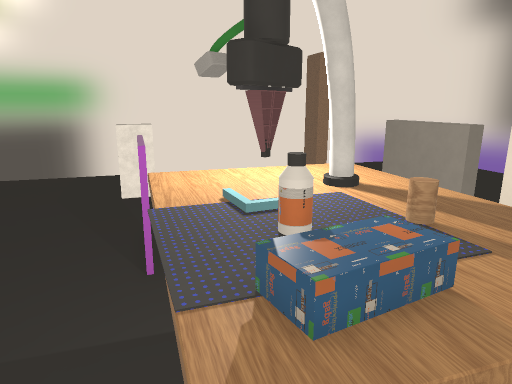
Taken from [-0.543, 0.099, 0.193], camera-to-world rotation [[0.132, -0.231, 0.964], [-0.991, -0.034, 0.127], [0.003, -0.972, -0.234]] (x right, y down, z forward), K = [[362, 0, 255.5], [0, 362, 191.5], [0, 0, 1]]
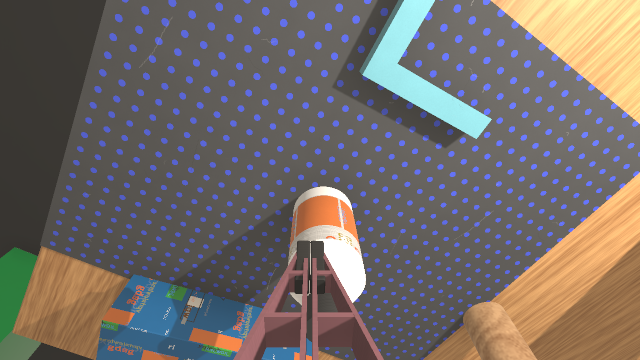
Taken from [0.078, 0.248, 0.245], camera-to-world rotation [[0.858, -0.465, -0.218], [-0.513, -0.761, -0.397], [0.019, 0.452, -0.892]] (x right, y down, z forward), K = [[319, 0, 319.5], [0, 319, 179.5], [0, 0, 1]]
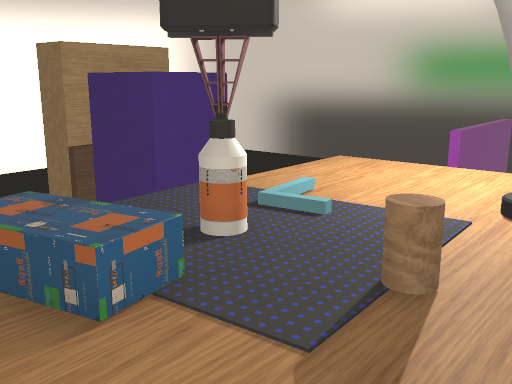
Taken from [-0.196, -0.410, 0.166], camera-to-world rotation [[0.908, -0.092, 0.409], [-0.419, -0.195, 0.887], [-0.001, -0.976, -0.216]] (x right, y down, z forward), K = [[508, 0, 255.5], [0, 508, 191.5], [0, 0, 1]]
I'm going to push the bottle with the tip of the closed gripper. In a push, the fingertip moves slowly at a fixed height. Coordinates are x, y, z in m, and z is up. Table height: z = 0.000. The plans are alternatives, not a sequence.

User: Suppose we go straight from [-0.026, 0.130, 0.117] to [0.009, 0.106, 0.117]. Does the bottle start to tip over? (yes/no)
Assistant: yes

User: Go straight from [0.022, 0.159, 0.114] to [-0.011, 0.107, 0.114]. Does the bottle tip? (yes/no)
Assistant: yes
